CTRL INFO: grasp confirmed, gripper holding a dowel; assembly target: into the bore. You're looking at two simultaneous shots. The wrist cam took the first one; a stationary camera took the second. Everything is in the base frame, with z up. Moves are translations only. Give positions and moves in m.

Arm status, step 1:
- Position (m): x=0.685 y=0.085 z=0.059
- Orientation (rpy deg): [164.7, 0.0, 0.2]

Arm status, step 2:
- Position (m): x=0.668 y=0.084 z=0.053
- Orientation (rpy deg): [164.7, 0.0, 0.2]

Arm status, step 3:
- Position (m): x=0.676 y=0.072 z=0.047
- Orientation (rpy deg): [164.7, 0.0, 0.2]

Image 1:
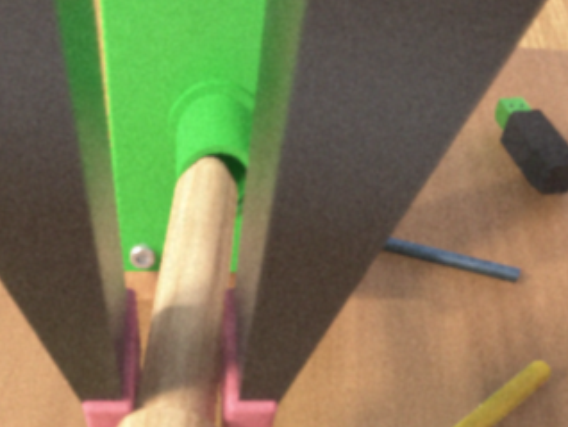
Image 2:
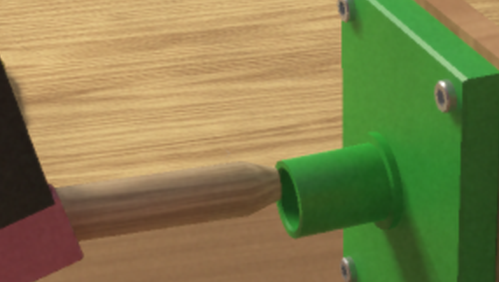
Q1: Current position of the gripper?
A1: x=0.676 y=0.072 z=0.047
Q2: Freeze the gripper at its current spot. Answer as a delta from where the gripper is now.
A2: x=0.000 y=0.000 z=0.000
